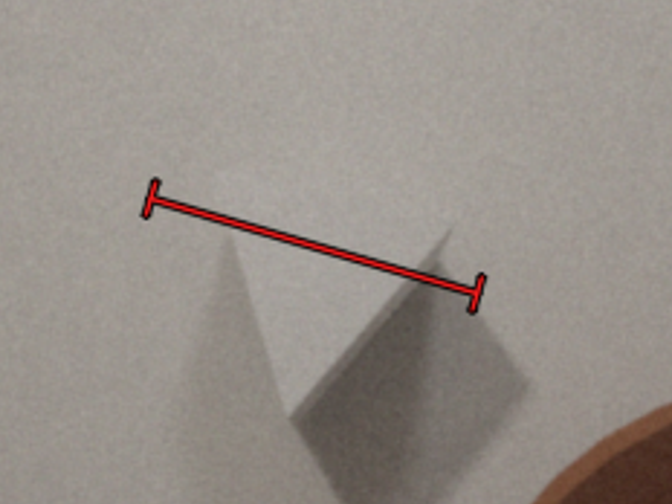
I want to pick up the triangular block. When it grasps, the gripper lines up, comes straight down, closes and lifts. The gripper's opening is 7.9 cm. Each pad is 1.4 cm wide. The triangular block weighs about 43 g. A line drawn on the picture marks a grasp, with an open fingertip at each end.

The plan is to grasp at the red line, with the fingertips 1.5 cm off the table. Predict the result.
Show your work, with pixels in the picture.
Open fingertips: (150, 198) and (477, 293)
Way in: clear.
The fingers overlap it by 2.3 cm from their tips.
Width at the pads: 4.9 cm
Once gripped, the pads press on it about 10° from head-on.
Weight: about 43 g
Center of mass: (320, 283), 1.2 cm horizontally from the middle of where it's gripped
The pads can hold that.
Answer: It's held firmly, and lifts cleanly.
